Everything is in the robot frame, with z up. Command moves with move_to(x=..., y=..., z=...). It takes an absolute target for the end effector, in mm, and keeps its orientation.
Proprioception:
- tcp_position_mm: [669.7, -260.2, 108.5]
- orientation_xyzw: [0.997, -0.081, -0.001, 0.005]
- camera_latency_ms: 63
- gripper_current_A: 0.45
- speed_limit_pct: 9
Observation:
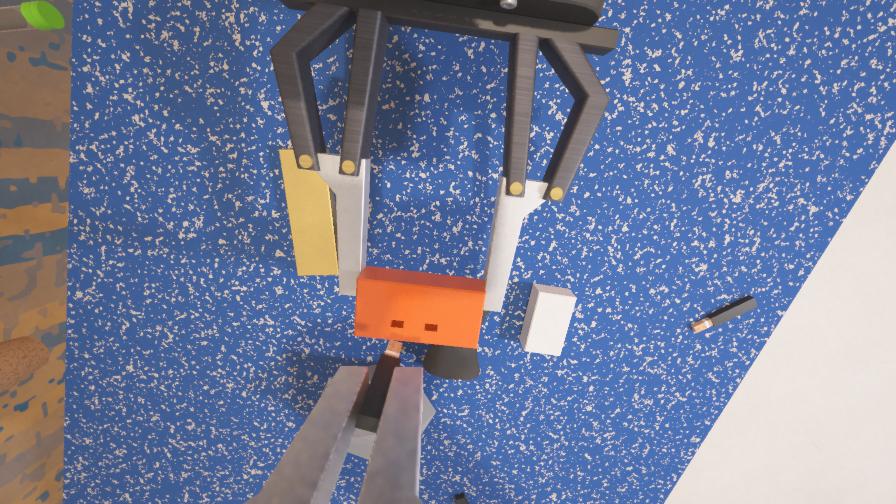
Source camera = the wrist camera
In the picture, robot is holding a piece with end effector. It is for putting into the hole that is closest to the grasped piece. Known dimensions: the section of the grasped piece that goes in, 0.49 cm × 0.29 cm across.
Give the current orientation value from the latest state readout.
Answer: [0.997, -0.081, -0.001, 0.005]
